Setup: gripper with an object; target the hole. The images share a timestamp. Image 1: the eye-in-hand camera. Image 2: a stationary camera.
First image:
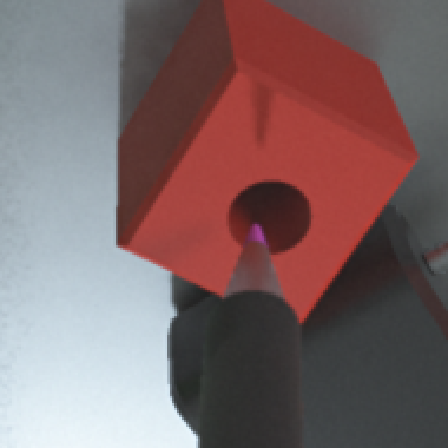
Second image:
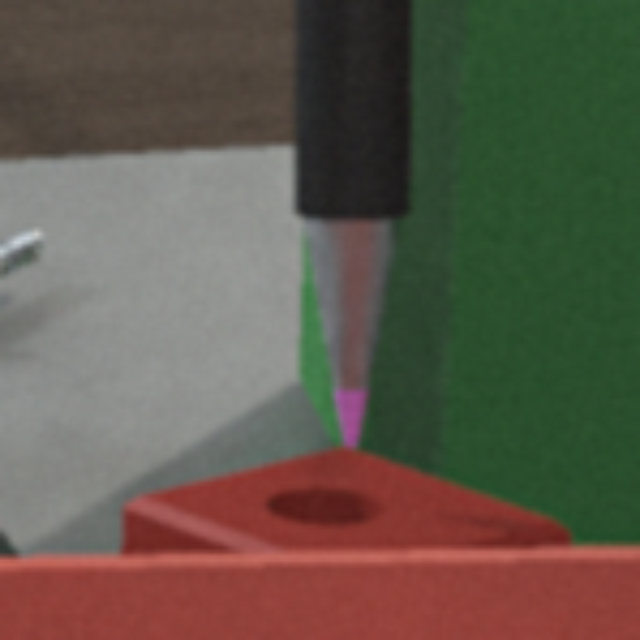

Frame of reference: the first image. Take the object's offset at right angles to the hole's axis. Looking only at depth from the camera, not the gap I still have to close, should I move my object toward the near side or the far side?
Toward the far side.
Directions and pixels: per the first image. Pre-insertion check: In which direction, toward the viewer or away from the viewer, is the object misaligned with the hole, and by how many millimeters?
Toward the viewer, 1.9 mm
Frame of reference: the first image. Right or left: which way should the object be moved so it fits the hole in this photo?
right
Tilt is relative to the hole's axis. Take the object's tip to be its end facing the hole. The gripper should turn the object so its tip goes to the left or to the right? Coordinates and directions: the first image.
So the tip goes to the left.
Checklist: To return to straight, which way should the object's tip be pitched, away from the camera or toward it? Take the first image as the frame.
The tip should be pitched 3° away from the camera.
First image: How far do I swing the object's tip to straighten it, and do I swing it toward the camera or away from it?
3°, away from the camera
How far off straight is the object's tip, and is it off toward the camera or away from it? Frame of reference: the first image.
3°, toward the camera
